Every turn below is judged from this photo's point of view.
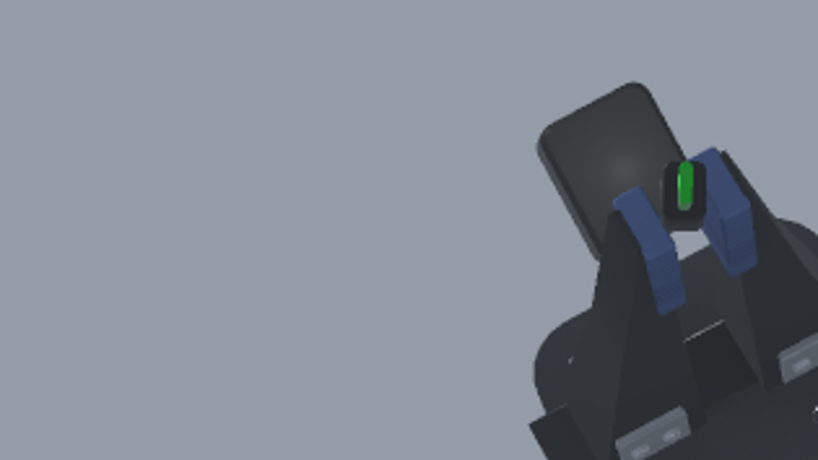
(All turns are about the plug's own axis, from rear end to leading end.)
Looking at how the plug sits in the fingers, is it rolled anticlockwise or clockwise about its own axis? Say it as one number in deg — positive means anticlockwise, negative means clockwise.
-30
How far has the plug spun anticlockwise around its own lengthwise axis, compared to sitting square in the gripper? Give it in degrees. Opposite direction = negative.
-30
